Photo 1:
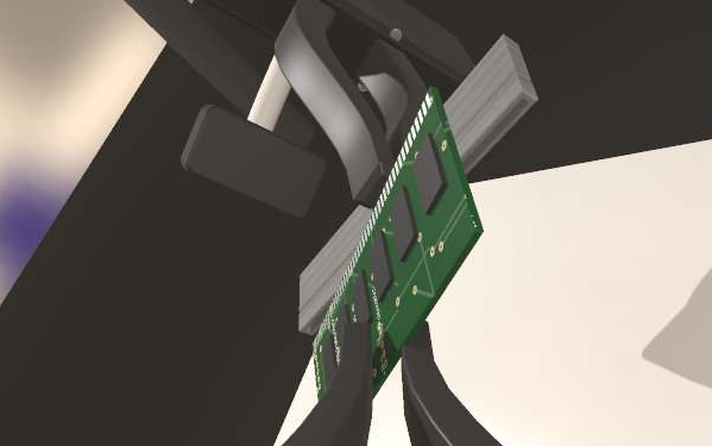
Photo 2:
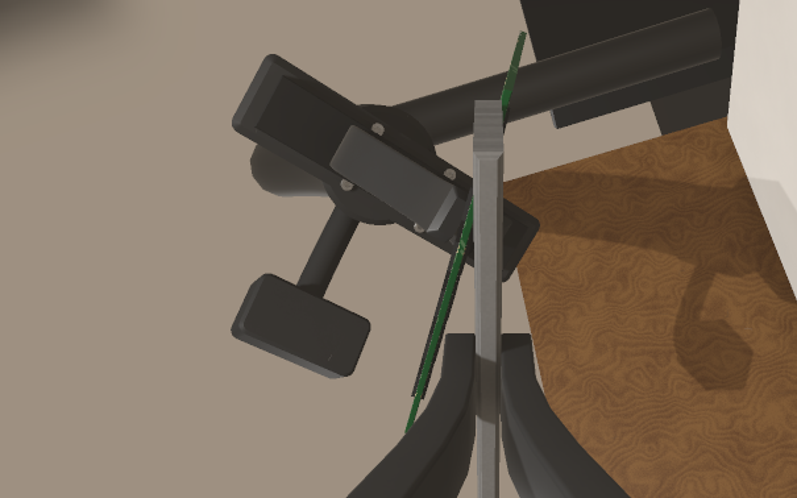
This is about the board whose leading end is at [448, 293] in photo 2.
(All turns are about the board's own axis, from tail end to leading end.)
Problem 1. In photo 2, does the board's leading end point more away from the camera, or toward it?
toward

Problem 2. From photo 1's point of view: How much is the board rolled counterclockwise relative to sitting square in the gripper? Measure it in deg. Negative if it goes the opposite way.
-21

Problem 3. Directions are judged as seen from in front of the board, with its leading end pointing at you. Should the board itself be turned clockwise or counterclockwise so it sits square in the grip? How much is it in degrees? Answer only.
clockwise, 21°

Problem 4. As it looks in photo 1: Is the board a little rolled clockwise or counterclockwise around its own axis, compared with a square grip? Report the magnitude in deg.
clockwise, 21°

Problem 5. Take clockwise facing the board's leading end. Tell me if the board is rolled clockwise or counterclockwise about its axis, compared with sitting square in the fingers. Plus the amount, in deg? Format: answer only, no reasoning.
counterclockwise, 21°
